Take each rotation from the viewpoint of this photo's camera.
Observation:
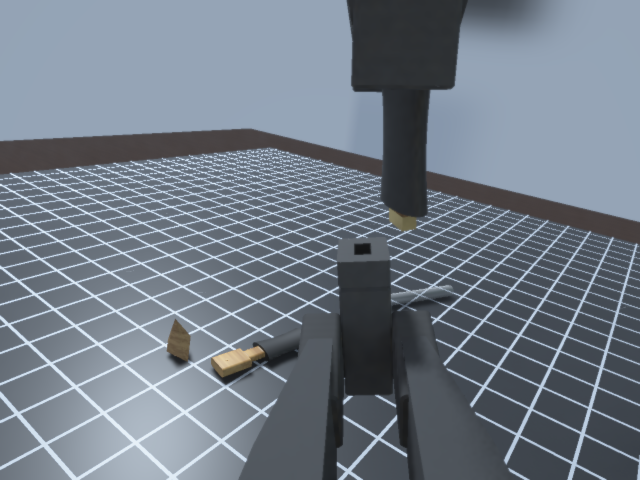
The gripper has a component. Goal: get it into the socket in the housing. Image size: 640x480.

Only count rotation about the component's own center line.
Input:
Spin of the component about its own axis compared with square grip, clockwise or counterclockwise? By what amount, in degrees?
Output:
21° counterclockwise
